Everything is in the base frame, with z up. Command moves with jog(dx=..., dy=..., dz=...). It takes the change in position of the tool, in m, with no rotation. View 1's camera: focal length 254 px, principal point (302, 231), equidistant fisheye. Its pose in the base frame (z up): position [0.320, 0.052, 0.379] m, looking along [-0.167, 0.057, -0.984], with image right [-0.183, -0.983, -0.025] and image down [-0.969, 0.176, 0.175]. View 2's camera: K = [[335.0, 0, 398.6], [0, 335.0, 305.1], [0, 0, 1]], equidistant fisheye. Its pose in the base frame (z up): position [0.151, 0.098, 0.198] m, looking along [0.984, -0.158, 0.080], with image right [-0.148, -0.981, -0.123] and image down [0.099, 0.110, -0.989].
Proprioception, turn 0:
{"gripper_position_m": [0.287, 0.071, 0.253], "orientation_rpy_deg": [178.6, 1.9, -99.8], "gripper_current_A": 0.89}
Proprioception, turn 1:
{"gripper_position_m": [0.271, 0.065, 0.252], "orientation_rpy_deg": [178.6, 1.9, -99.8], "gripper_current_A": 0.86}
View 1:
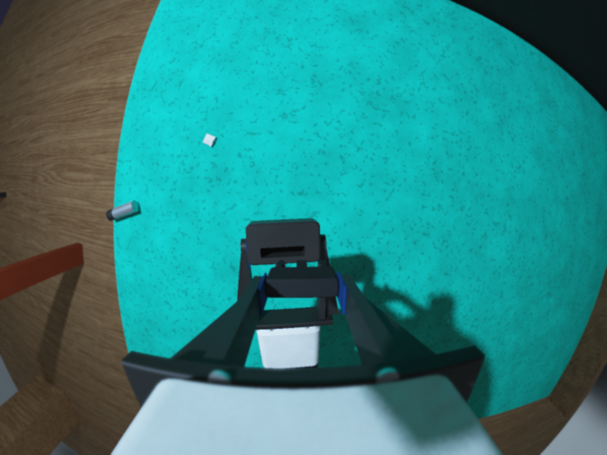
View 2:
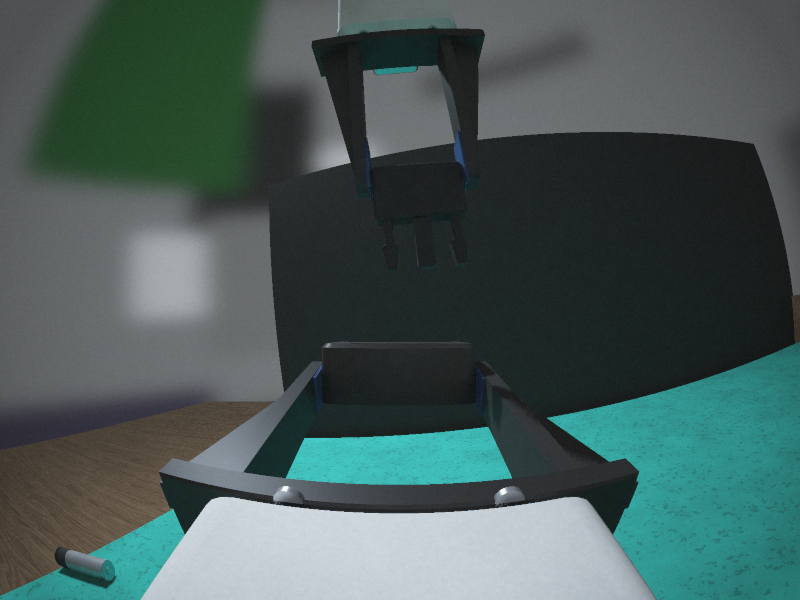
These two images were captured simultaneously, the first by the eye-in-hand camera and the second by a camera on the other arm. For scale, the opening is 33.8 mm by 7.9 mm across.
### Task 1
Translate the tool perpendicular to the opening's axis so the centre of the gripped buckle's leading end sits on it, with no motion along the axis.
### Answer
jog(dx=0.004, dy=0.011, dz=0.001)
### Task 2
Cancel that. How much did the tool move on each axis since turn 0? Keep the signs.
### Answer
[-0.016, -0.006, -0.001]
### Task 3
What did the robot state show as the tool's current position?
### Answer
[0.271, 0.065, 0.252]
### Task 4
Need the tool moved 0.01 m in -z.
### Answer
jog(dx=0.000, dy=0.000, dz=-0.010)
